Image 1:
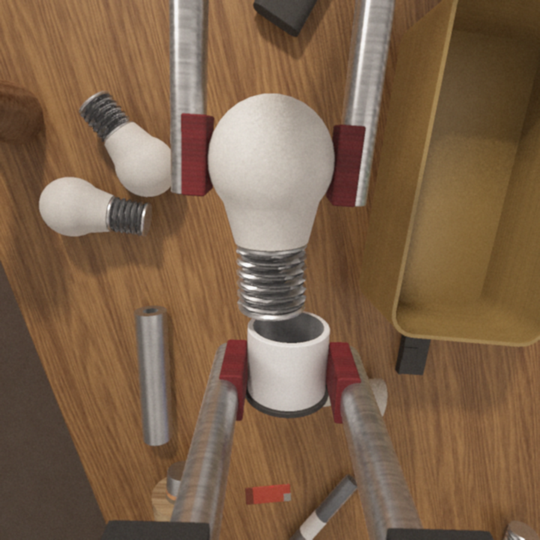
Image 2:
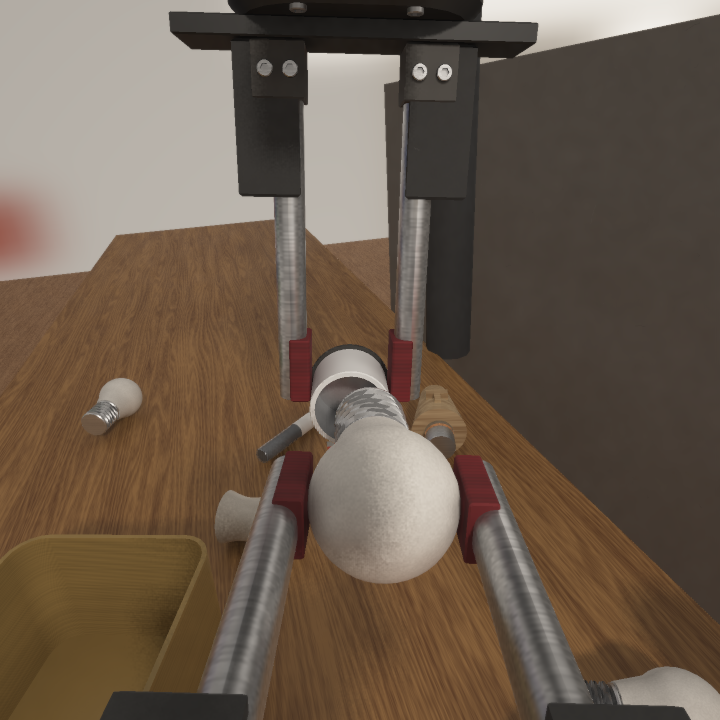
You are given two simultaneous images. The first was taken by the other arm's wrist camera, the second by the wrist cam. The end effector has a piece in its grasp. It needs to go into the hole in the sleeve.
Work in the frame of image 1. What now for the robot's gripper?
Shift the piece 0.0066 m to the right and 0.0006 m further from the camera. Then slide it straight in.
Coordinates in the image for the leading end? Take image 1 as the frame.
(271, 307)
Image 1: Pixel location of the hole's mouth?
(288, 325)
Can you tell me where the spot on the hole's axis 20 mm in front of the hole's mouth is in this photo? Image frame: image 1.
(290, 276)
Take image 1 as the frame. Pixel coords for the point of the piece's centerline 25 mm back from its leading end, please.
(271, 243)
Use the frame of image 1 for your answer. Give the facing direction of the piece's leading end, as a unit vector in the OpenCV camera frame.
[0.01, 0.95, 0.32]
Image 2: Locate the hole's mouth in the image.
(350, 410)
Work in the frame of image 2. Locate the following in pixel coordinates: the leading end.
(369, 417)
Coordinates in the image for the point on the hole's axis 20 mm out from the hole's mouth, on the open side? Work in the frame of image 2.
(351, 434)
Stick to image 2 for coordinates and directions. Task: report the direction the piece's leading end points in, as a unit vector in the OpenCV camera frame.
[-0.06, -0.33, 0.94]
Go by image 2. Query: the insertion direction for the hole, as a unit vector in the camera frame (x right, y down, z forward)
[-0.03, -0.33, 0.94]
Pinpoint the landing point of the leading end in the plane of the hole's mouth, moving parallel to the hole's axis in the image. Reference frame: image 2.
(368, 409)
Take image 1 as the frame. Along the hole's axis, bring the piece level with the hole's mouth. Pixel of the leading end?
(271, 325)
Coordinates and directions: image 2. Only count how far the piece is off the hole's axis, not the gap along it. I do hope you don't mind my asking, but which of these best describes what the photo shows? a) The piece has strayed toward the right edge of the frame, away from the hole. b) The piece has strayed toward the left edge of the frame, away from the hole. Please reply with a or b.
a
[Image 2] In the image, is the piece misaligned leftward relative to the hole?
No
